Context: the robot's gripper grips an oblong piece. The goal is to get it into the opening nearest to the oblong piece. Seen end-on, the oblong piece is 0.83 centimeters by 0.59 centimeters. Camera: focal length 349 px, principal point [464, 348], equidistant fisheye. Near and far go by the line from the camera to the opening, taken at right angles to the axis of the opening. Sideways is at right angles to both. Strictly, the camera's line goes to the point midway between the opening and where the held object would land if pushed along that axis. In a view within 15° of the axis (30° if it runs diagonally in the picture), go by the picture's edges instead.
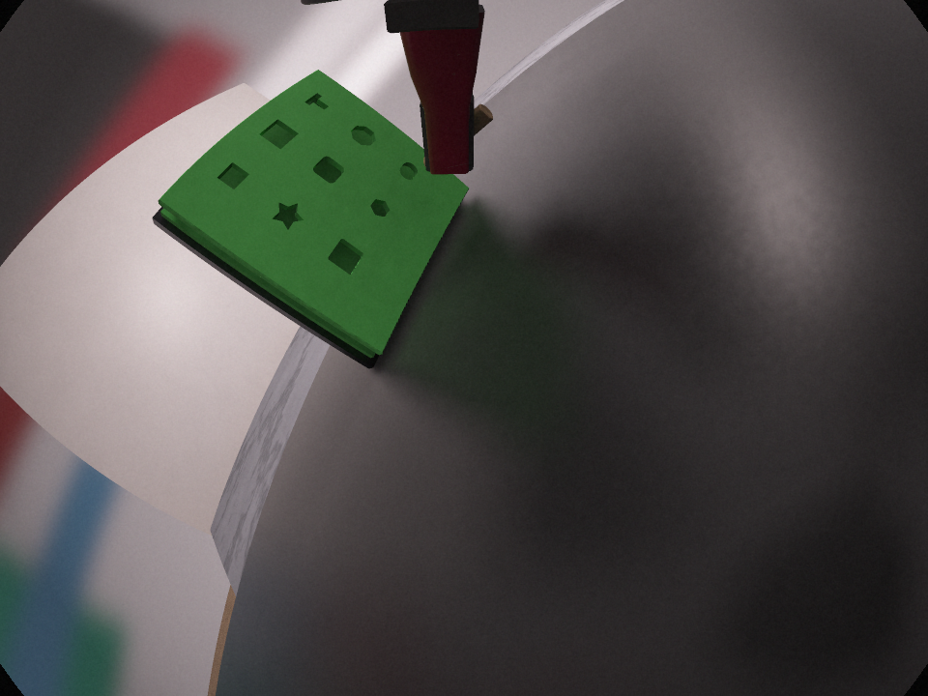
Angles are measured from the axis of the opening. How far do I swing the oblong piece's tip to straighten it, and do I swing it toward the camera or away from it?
13°, away from the camera

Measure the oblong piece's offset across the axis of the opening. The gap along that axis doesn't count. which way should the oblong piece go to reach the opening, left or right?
left

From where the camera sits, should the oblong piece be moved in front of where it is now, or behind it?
behind

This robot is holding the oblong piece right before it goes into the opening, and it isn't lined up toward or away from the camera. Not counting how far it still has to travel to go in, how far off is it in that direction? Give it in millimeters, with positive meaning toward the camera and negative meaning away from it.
+5.2 mm

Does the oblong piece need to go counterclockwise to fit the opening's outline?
No

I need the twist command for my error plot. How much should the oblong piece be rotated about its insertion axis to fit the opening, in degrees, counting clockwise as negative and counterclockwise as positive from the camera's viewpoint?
-15°
